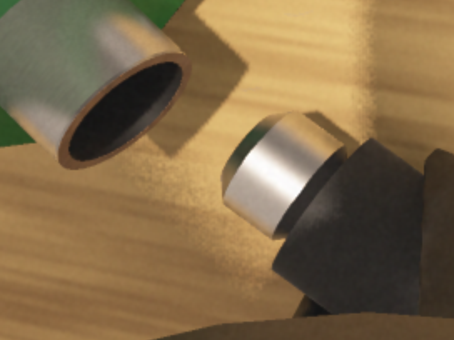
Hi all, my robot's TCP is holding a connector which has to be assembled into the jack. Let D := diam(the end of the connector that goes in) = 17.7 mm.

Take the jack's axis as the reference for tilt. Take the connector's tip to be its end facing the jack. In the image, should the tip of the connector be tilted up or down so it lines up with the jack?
up

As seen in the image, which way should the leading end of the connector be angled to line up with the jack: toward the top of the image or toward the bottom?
top

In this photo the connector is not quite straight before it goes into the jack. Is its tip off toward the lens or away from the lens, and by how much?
Toward the lens, 2°

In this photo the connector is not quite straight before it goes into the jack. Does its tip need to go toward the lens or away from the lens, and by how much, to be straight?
Away from the lens, 2°

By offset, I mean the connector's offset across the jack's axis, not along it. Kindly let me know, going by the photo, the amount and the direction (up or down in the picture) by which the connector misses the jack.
Up, 7.9 mm

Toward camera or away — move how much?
14.1 mm toward the camera.
